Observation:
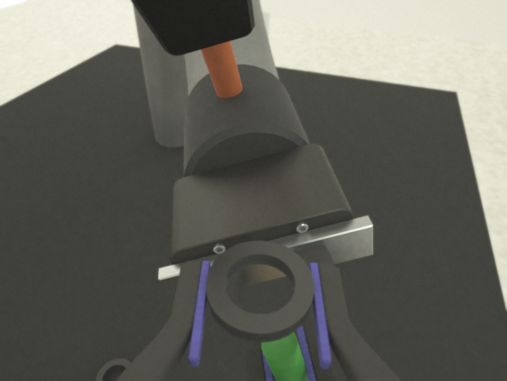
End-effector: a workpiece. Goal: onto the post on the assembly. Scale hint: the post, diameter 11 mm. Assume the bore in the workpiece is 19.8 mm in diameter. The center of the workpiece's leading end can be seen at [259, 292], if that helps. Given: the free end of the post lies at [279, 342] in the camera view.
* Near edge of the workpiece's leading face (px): [277, 340]
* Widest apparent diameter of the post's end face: 37 px
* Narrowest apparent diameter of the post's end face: 35 px
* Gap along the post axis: 15 mm
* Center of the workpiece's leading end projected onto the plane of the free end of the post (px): [269, 317]
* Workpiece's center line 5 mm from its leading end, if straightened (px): [255, 282]
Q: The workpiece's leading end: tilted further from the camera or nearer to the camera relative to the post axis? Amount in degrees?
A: 5° further
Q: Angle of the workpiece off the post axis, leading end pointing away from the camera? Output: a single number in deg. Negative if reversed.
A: 5
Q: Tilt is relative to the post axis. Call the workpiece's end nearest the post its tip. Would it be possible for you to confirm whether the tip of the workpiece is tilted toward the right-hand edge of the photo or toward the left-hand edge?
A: It is tilted toward the left-hand edge.
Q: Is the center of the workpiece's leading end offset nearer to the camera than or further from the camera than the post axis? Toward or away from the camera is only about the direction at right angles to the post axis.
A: Further
